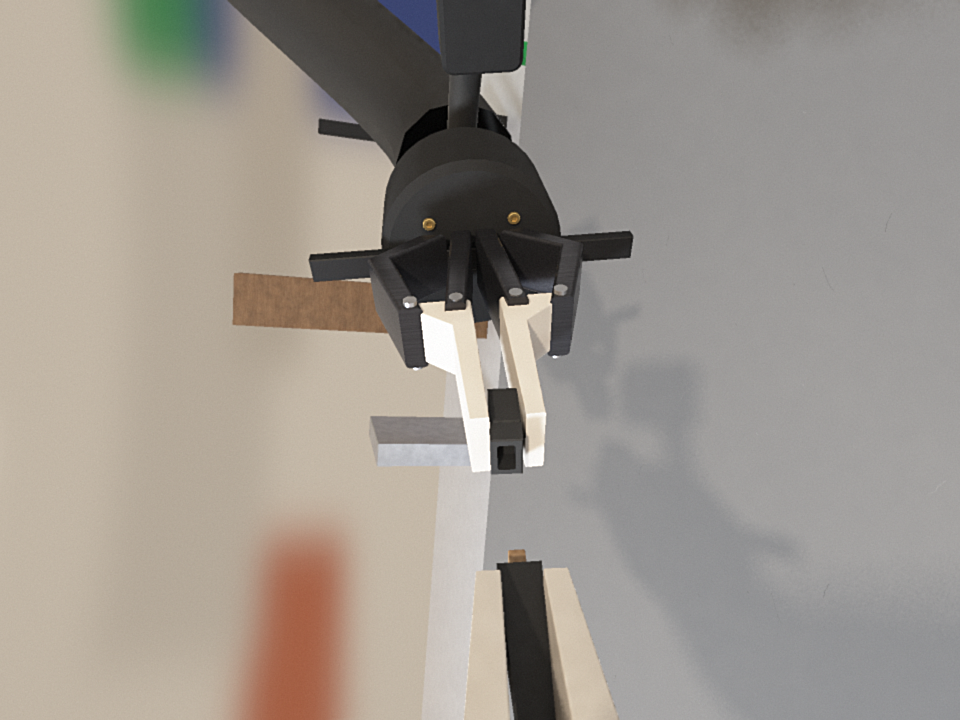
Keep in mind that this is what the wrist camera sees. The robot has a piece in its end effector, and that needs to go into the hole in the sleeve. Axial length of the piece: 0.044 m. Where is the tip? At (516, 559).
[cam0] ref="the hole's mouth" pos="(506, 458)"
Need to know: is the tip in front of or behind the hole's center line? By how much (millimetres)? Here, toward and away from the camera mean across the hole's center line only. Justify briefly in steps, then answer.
Tip at (516, 559), hole at (506, 458)
Gap along the axis ≈ 25.5 mm
Pushed straight in, it lands at (509, 481)
Its miss has a component of 23.4 px away from the viewer
Scale that way ≈ 2.8 px/mm
Offset = 23.4 / 2.8 = 8.4 mm
Answer: 8.4 mm behind
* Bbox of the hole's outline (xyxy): [496, 445, 516, 470]
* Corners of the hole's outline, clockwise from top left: (496, 446), (516, 445), (516, 469), (497, 470)
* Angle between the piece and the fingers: 19 deg
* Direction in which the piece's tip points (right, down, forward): [-0.04, -0.54, 0.84]
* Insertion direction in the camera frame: [-0.02, -0.54, 0.84]
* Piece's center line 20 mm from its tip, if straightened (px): (523, 641)
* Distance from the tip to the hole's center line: 8.4 mm
